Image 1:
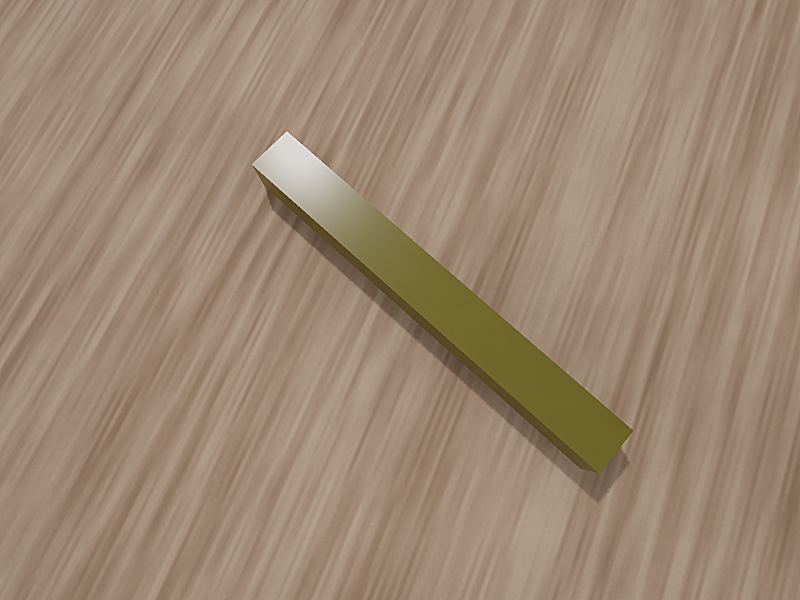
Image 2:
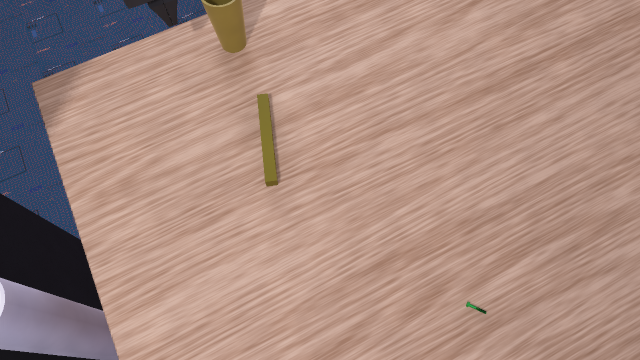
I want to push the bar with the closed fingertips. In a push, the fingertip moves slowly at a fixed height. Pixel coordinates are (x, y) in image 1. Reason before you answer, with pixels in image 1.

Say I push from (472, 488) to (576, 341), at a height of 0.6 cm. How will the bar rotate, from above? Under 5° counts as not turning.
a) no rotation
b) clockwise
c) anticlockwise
Center of mass: (429, 295)
Looking along the push, its line passes 4.8 cm right of the center of mass.
Pushing on the right turns it counterclockwise.
Answer: c
